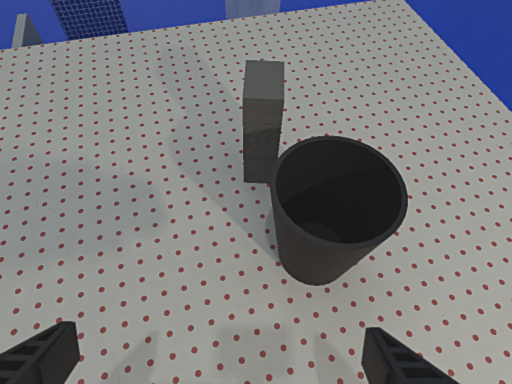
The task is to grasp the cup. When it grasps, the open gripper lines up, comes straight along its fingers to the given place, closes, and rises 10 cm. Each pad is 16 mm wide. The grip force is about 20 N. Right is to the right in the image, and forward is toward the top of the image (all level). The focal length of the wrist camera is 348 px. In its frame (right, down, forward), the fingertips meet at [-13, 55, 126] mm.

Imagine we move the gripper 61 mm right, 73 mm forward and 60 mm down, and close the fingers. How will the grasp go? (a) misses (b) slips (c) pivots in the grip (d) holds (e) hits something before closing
d

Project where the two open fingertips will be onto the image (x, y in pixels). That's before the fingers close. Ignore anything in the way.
[249, 235] and [413, 238]

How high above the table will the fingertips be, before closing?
66 mm

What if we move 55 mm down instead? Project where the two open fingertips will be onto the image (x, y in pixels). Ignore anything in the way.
[123, 362] and [332, 366]

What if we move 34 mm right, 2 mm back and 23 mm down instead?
[182, 356] and [429, 361]
